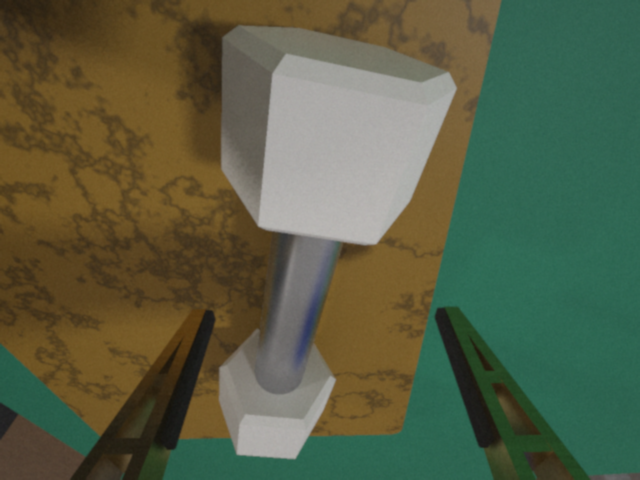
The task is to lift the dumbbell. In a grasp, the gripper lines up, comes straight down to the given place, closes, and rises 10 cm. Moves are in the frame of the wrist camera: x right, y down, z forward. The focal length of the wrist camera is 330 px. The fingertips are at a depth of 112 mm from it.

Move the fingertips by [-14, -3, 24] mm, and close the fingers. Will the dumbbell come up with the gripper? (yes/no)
yes
